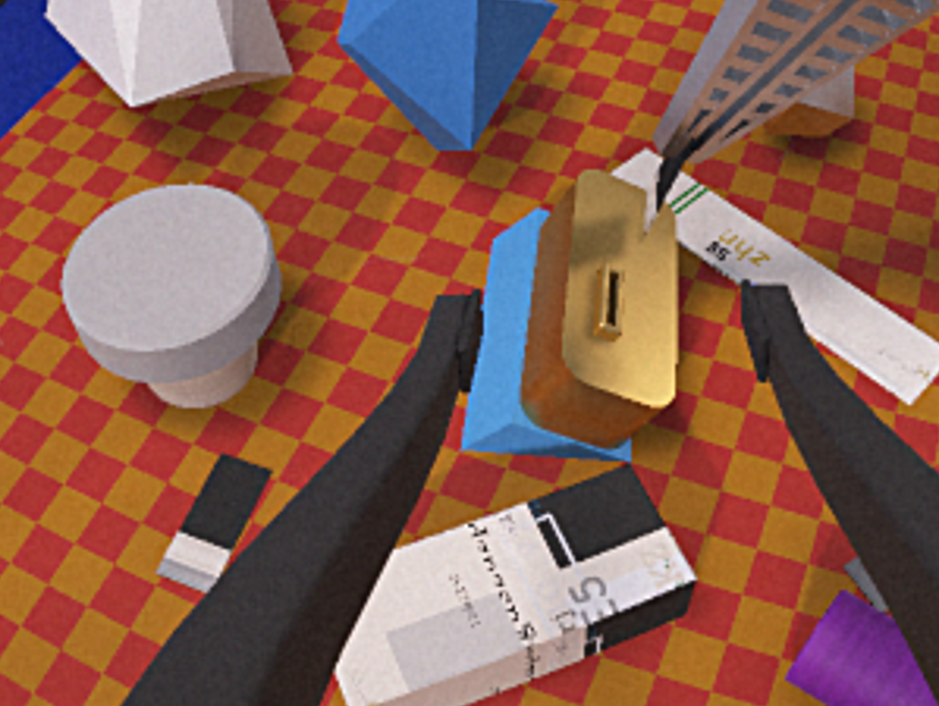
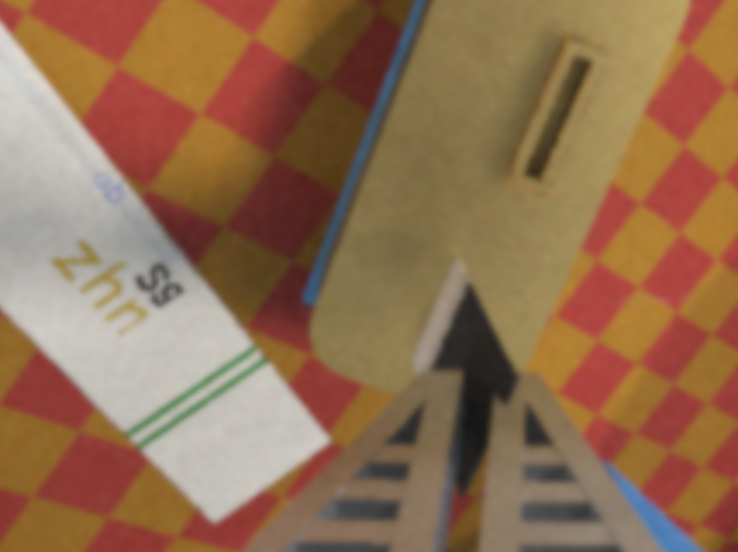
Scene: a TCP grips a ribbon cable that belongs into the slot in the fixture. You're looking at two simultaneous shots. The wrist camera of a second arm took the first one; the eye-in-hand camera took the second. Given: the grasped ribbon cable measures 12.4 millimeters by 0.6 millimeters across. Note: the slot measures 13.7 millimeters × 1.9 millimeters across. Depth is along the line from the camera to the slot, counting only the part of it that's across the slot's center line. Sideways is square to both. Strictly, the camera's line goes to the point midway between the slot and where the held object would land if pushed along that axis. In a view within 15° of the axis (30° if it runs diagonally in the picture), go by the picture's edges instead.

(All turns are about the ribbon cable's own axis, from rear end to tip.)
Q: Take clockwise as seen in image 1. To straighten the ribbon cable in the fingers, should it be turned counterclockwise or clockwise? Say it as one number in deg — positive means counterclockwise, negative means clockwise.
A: 24

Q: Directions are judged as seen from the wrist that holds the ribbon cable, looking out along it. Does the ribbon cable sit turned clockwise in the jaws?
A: yes

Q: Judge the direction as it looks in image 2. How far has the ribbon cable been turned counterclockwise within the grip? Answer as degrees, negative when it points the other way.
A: -24
